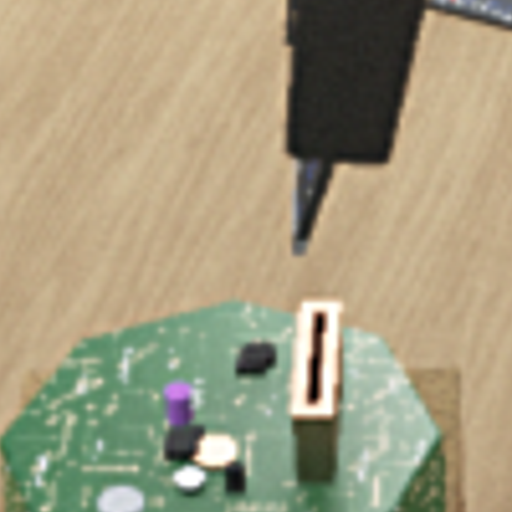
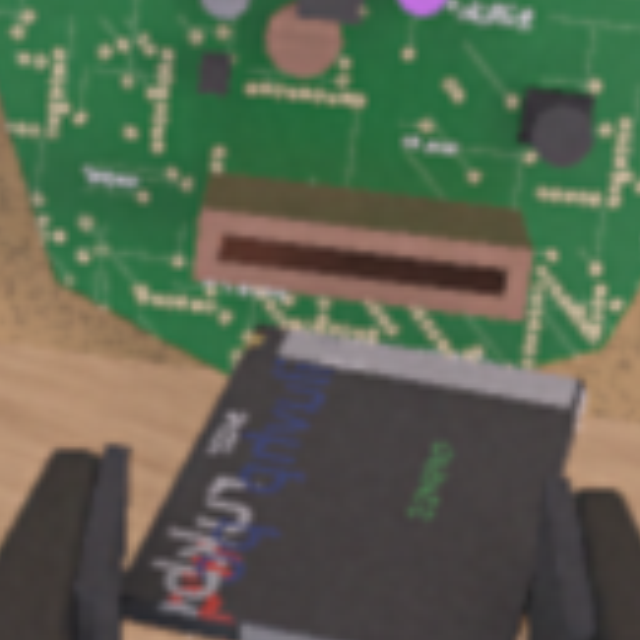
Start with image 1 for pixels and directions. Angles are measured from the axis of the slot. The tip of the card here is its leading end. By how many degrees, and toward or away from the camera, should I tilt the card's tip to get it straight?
14 degrees, toward the camera.
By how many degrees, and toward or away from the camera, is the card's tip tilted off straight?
14 degrees, away from the camera.
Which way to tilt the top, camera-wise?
Away from the camera.
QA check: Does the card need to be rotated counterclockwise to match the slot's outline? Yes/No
No
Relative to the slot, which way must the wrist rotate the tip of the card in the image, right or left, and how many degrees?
Right, 15 degrees
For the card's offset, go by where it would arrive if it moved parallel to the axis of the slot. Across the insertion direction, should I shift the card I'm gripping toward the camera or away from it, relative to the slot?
I should shift it toward the camera.
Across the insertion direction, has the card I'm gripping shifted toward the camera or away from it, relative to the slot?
It has shifted away from the camera.
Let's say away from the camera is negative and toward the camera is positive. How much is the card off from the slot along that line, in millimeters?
-3.7 mm
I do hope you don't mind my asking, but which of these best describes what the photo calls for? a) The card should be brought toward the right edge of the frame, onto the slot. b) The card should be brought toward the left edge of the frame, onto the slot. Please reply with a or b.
a
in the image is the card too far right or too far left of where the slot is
too far left
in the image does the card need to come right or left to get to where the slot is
right
